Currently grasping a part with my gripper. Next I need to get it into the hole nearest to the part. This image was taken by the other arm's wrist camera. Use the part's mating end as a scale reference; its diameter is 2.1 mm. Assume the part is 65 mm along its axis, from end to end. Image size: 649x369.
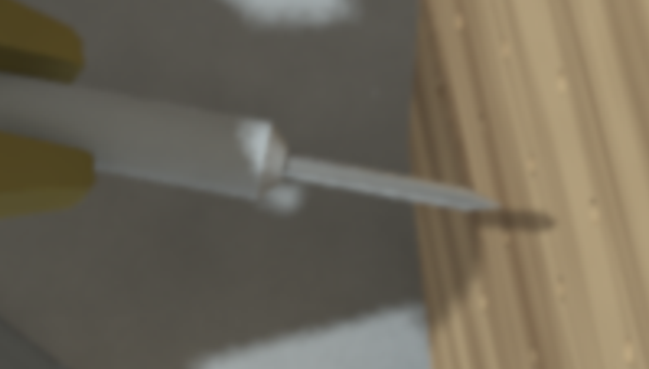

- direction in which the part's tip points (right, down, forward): [0.98, 0.19, -0.07]
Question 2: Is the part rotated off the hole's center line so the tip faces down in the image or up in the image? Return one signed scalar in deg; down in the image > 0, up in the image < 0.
15
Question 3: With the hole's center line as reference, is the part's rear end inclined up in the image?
yes
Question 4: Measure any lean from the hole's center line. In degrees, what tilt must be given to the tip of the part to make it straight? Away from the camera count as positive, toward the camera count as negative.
+9°
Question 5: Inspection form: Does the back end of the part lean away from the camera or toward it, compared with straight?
The back end leans 9° away from the camera.
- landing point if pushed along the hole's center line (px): (599, 198)
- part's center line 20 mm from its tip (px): (283, 164)
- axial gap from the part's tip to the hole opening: 9.2 mm
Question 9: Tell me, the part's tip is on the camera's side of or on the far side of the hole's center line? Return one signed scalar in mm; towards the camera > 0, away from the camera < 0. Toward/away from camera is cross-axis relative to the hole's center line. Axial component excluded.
2.0
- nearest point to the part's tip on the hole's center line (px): (496, 219)
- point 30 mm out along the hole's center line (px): (270, 234)
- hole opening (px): (593, 212)
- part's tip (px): (500, 205)
